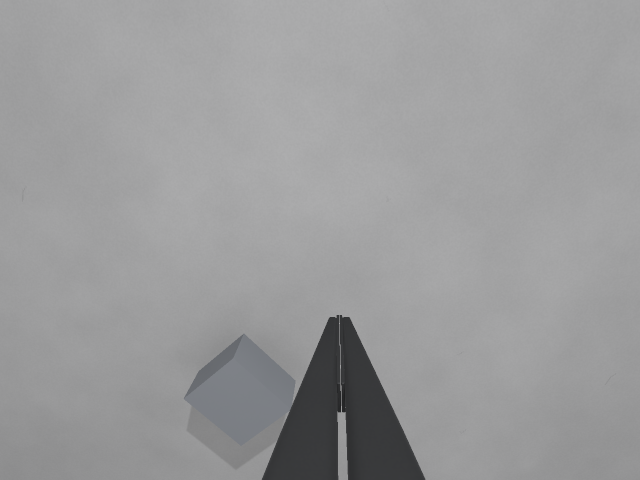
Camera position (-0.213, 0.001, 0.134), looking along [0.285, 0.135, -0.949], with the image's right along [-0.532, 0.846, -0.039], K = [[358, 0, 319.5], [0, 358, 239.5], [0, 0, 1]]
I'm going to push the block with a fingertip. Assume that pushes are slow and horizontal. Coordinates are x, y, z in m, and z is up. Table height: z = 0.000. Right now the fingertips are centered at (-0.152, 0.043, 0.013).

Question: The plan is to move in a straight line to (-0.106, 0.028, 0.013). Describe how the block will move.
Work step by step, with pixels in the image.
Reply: The push goes from (339, 326) to (249, 388).
In the image, it goes mostly left.
The center of mass is at (242, 389). Projected to the push's height, it's at (239, 397).
The push's line passes through the center of mass.
Pushing left, through the center of mass, slides it with almost no turn.
Answer: It slides along with almost no turn.
